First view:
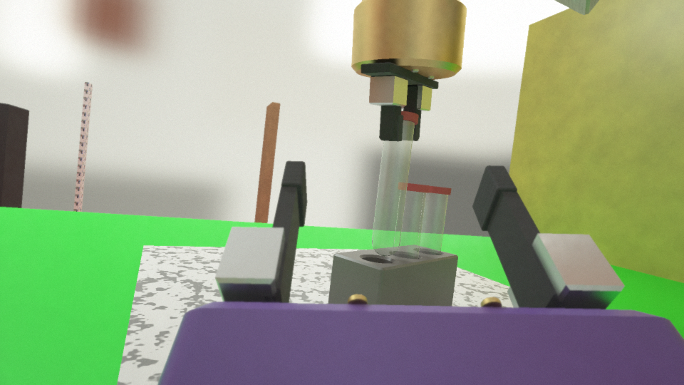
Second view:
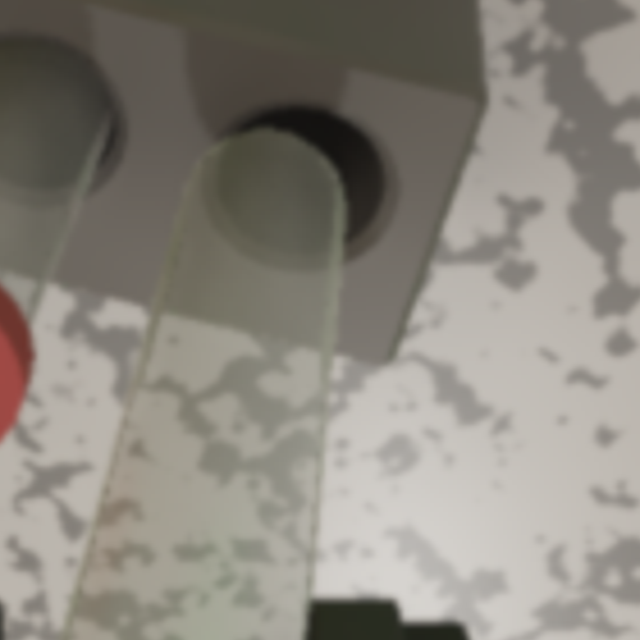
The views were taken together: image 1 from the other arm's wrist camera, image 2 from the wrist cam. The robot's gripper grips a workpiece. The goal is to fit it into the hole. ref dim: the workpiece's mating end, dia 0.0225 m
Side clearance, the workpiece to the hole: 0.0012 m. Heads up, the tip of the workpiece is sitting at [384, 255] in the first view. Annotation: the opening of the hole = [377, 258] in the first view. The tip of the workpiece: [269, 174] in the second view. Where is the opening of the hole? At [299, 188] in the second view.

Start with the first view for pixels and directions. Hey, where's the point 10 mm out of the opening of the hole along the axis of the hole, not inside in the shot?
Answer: [378, 246]

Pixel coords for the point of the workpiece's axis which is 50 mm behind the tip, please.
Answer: [391, 193]

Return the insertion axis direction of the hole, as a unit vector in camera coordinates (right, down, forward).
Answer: [-0.11, 0.99, 0.04]

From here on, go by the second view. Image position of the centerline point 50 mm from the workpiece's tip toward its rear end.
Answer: [232, 381]

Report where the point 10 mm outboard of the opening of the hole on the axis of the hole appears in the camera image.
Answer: [294, 223]

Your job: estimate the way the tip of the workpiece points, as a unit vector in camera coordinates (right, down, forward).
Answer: [0.15, -0.53, 0.83]

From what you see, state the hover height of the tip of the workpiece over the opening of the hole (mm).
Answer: 2.8 mm

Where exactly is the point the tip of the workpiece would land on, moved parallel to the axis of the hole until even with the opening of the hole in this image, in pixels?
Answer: [271, 165]

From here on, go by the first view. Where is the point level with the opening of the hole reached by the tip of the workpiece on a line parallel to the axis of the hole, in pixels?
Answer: [383, 259]

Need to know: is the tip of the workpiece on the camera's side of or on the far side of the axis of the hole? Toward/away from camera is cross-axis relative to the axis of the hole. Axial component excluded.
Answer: Far side

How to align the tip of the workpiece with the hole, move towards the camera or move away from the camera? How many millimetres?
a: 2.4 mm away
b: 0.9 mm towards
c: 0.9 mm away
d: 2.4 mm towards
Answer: d

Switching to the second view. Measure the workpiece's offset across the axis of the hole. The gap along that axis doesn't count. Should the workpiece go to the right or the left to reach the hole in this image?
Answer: The right
